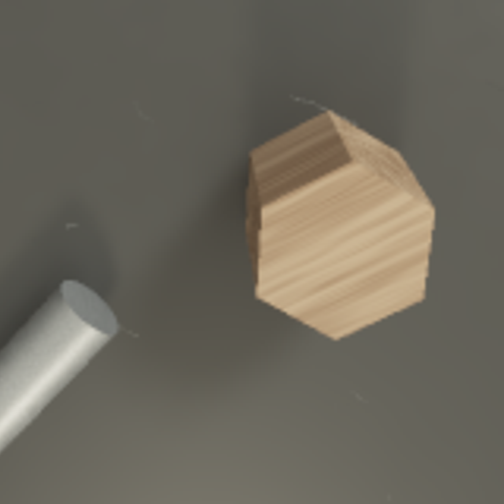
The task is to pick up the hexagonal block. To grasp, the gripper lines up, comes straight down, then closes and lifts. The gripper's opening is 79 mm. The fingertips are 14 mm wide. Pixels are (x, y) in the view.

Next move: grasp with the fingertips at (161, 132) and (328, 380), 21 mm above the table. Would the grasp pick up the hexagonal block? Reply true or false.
false
